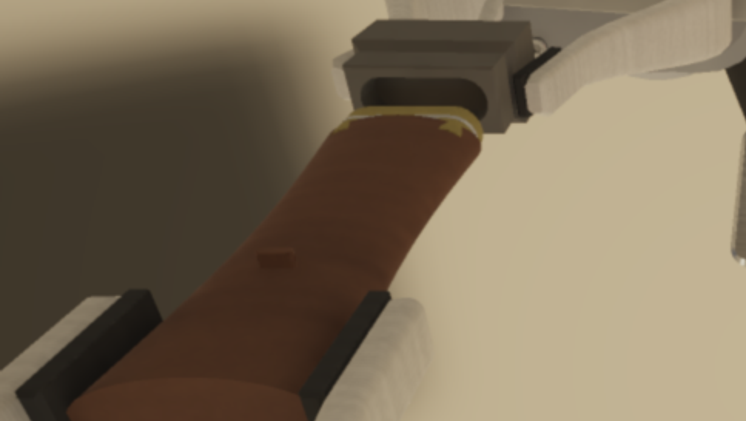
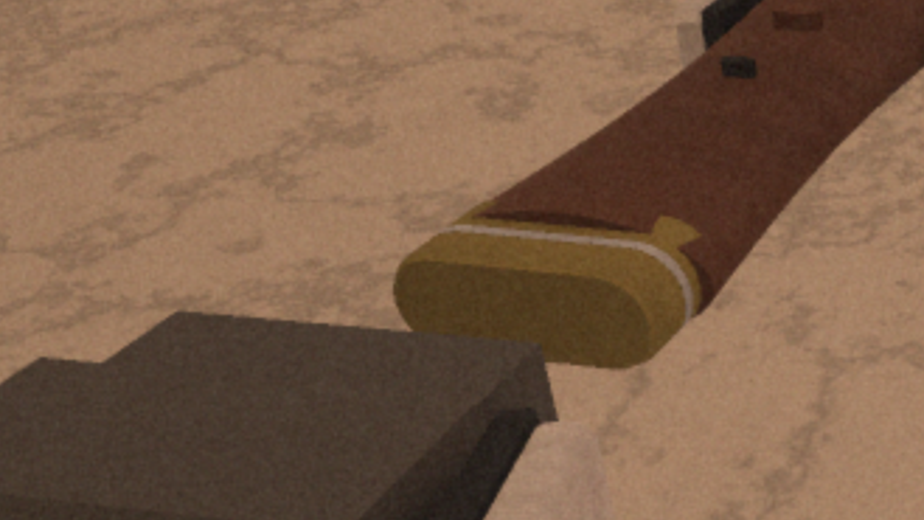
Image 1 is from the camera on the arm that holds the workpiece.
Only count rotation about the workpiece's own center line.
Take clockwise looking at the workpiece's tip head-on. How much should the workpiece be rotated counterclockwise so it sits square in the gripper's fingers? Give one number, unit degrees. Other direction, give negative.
0
